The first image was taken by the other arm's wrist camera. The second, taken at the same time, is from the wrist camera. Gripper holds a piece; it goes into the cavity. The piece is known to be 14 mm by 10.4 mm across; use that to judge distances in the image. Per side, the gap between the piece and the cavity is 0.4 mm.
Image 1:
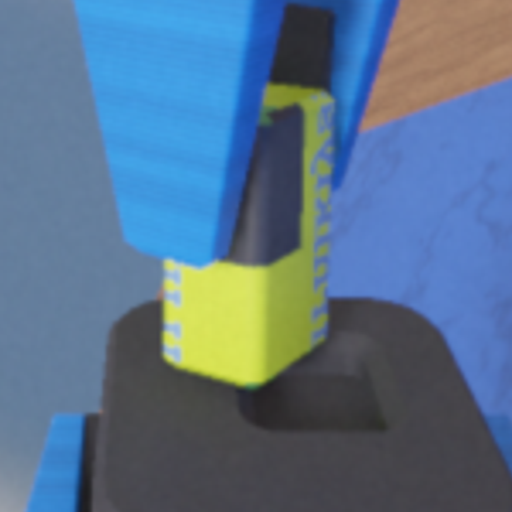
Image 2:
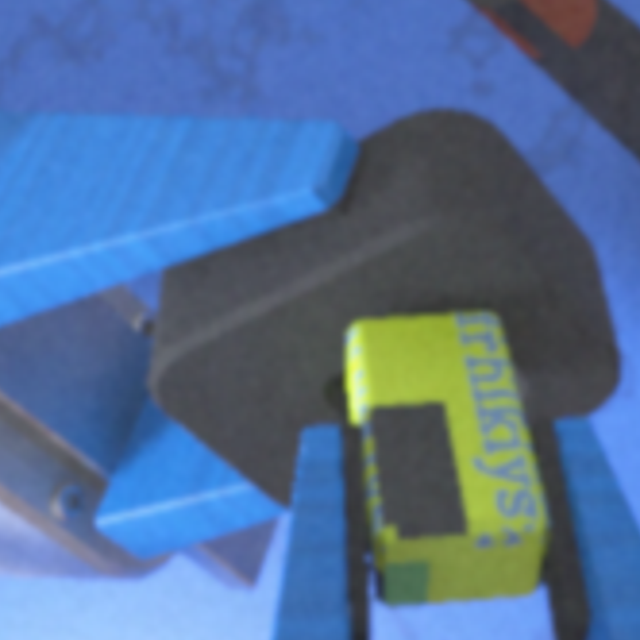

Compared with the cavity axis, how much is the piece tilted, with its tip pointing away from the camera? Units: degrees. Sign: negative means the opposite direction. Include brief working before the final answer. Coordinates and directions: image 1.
If it were straight, the piece would be seen about 62° from end-on
It's seen about 67° from end-on
Its rear end leans 67 - 62 = 5° farther from the camera, so its tip points closer to the camera
Answer: -5

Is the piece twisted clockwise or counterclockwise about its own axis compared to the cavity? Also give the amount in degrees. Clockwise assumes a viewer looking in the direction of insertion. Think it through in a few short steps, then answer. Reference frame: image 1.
Across its tip, its midline runs from [207, 342] to [289, 364]
Matched to the cavity, that would run from [199, 352] to [294, 352]
So it's rolled about 35° clockwise
Answer: clockwise, 35 degrees

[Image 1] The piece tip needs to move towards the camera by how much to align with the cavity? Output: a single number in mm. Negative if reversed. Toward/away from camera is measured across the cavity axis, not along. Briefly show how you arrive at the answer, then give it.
Image 1: tip at [247, 352], cavity at [314, 377]
Image 2: tip at [422, 350], cavity at [425, 390]
Let g be the gap along the axis, d the offset away from image 1's camera, and s the offset to the right in image 1
s ≈ -6.2 mm
In image 1 it looks 1.8 mm out along the axis: 0.88 g + 0.48 d + 0.02 s = 1.8
In image 2 it looks 0.0 mm across the axis (right is positive): 0.92 d + 0.39 s = 0.0
Solving: g = 0.8 mm, d = 2.6 mm
Answer: +2.6
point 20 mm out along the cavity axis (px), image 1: [323, 167]
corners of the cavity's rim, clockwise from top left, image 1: [246, 339], [363, 339], [392, 421], [258, 421]
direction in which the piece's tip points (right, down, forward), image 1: [0.00, 0.98, 0.20]
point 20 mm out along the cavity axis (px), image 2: [441, 572]
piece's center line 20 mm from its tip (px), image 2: [454, 526]
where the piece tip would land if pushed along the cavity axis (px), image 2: [421, 344]
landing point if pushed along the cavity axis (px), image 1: [247, 359]

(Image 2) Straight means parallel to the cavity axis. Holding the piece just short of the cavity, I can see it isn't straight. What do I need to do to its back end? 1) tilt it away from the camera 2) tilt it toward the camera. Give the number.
1

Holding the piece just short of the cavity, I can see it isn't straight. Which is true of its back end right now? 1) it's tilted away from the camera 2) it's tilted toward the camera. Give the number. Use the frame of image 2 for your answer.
2

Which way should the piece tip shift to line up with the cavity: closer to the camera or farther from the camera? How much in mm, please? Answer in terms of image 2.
farther, 6.7 mm

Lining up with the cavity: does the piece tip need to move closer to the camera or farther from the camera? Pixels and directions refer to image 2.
farther
